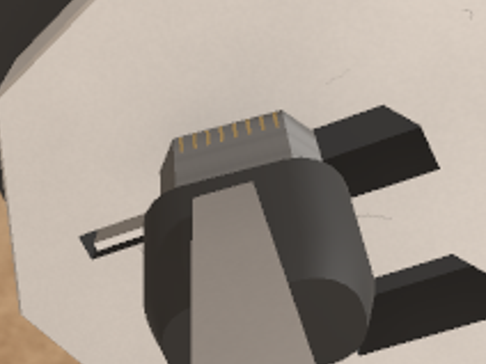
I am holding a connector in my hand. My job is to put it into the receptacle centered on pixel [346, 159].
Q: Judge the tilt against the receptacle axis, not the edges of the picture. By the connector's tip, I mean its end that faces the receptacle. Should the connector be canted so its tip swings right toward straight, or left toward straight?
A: Right

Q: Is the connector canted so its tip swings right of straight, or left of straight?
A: Left

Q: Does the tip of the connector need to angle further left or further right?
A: Further right

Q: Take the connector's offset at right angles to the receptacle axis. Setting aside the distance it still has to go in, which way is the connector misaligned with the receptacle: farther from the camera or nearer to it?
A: Nearer

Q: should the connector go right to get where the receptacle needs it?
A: yes

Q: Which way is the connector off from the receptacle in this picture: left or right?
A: left

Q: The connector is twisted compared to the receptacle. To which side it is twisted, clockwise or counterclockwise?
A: Clockwise

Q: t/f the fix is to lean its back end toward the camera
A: true

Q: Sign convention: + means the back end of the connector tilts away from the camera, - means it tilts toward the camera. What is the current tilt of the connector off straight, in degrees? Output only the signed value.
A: +4.9

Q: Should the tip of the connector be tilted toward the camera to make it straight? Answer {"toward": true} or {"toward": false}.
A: {"toward": false}
